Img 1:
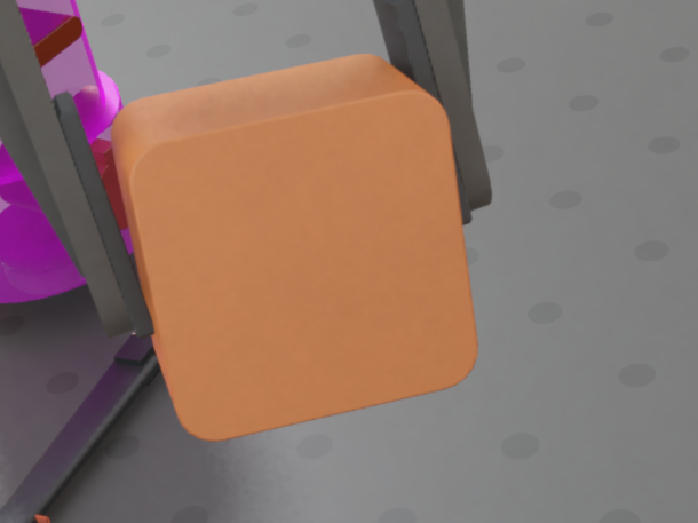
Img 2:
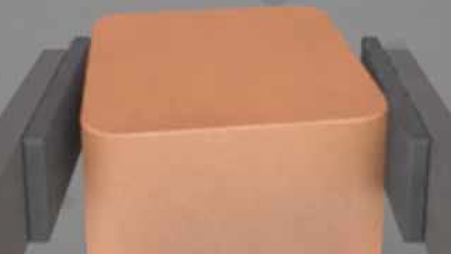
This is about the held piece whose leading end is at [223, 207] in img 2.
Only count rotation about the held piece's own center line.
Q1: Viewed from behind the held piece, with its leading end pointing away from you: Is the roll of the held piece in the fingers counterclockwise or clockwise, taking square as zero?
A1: Counterclockwise
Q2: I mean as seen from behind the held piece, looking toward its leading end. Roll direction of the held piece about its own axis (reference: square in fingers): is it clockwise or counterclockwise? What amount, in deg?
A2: Counterclockwise, 7 degrees
